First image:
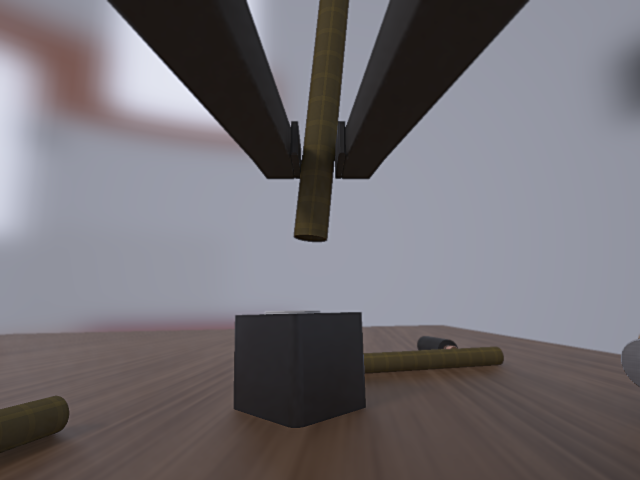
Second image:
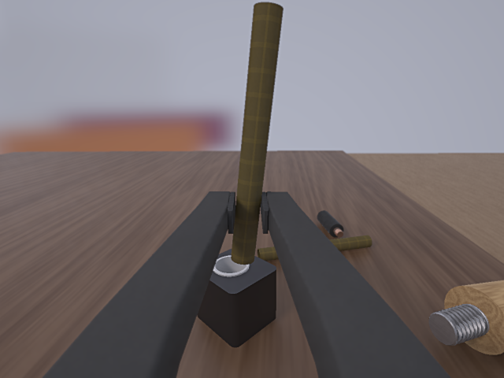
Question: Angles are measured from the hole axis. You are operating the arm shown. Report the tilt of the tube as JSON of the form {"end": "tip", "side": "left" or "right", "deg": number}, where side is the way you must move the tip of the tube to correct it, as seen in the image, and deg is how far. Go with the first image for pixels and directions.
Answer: {"end": "tip", "side": "right", "deg": 6.8}
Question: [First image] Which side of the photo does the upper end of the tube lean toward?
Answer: The right.
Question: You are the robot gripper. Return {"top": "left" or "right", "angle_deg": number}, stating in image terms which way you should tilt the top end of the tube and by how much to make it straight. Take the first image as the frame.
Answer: {"top": "left", "angle_deg": 6.8}
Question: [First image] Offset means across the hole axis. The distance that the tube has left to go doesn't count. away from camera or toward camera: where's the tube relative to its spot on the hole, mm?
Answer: toward camera, 32.5 mm
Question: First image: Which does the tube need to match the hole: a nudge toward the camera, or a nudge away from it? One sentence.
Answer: It needs a nudge away from the camera.
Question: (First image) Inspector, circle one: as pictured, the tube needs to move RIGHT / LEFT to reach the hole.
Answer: Left
